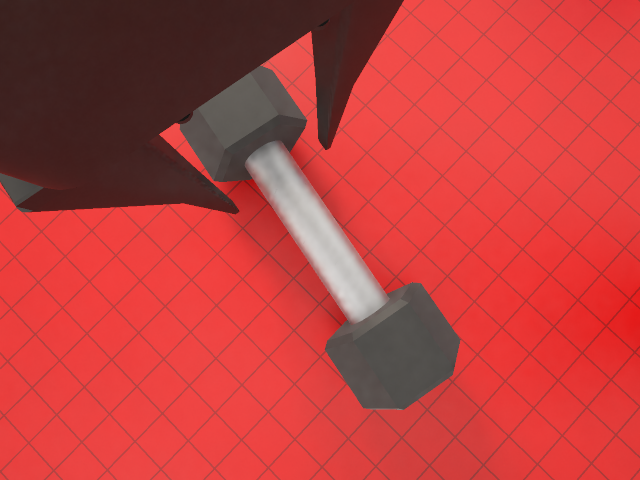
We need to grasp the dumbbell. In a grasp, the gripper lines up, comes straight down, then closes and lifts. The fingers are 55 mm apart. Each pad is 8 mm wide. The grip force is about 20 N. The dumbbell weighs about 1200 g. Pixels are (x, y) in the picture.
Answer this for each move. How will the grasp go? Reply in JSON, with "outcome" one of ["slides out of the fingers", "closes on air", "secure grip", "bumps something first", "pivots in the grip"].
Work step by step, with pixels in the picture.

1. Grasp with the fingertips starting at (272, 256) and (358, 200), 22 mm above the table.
Way in: clear.
The fingers overlap it by 16 mm from their tips.
Width at the pads: 23 mm
Once gripped, the pads press on it head-on.
Weight: about 1200 g
Center of mass: (315, 231), 2 mm horizontally from the middle of where it's gripped
The pads can hold that.
Answer: {"outcome": "secure grip"}
